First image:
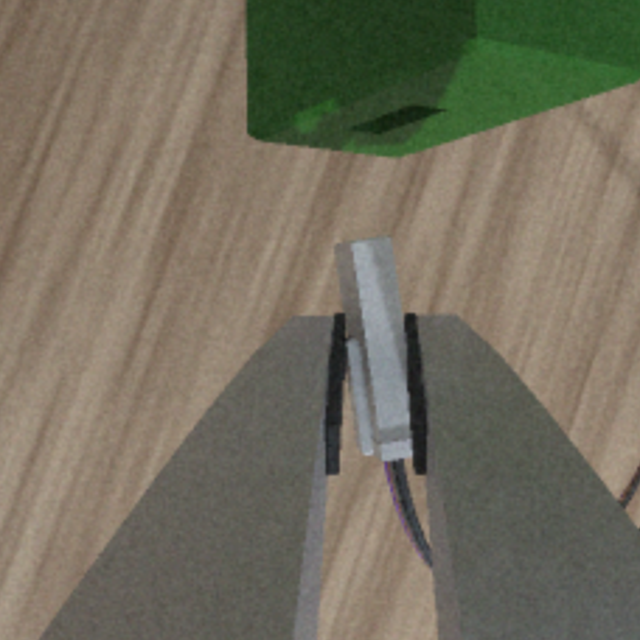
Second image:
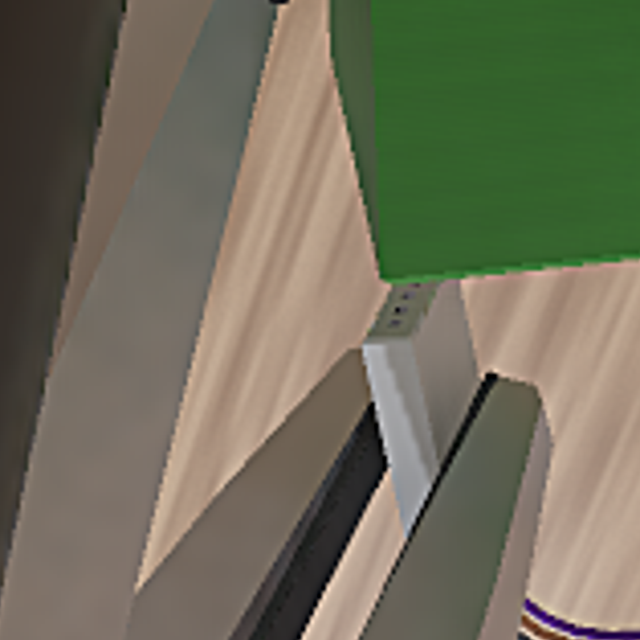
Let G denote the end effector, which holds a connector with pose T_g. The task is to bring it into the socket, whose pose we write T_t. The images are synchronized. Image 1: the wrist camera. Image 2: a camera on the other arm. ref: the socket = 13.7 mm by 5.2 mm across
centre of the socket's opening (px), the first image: [395, 120]
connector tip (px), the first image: [360, 239]
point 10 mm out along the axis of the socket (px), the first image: [397, 202]
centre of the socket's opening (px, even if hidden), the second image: [464, 130]
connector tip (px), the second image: [409, 295]
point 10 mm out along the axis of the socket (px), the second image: [467, 240]
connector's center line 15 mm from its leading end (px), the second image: [441, 445]
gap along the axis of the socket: 14.8 mm
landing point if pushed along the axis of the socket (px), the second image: [404, 132]
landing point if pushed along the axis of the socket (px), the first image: [357, 116]
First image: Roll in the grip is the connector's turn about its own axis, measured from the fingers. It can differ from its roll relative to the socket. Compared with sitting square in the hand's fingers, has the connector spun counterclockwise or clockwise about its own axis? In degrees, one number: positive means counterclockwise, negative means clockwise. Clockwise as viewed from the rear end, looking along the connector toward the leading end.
-11
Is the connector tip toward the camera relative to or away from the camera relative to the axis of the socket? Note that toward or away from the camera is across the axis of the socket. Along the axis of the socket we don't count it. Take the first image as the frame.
toward
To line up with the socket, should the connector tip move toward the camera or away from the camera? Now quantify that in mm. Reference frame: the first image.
away, 2.5 mm
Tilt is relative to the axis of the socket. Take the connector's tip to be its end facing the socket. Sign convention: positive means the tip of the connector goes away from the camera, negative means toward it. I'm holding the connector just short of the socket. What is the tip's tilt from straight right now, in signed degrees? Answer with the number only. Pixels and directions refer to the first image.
-8
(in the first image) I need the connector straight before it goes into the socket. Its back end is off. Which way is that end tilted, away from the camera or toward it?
Away from the camera.
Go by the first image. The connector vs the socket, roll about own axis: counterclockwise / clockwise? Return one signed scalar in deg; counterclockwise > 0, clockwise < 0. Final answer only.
25
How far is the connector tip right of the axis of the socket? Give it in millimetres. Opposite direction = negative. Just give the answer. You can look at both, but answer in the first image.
-4.5
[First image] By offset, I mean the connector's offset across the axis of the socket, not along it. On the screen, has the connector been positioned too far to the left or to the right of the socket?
It has been positioned too far to the left.
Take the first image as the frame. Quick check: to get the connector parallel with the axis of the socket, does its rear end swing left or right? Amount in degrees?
left, 7°
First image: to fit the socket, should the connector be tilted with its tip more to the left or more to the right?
right
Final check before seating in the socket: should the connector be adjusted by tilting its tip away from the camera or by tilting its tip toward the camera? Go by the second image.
It should be adjusted by tilting its tip 4° away from the camera.
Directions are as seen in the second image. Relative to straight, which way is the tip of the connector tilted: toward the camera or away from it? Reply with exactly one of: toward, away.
toward
